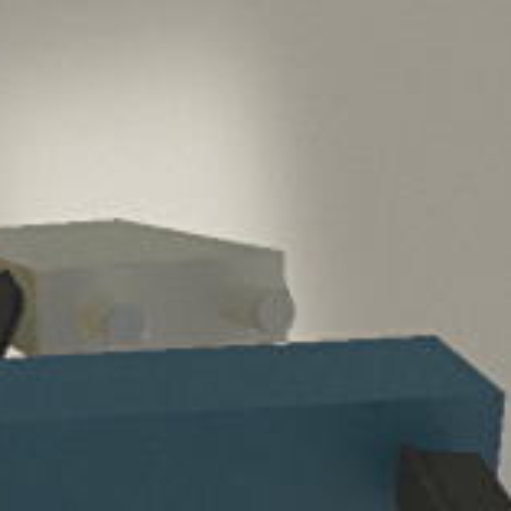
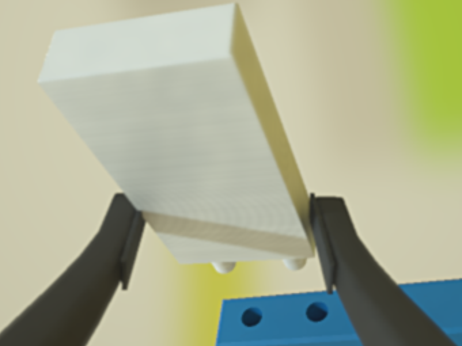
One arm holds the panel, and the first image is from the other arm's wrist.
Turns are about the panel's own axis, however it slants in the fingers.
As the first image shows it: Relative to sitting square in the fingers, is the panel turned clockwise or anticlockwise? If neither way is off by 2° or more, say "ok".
Anticlockwise
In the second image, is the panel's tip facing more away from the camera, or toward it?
Away
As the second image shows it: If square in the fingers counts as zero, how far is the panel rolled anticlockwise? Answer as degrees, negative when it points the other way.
-3.8
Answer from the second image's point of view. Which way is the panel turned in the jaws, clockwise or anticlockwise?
Clockwise
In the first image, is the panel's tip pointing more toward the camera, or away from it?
Toward
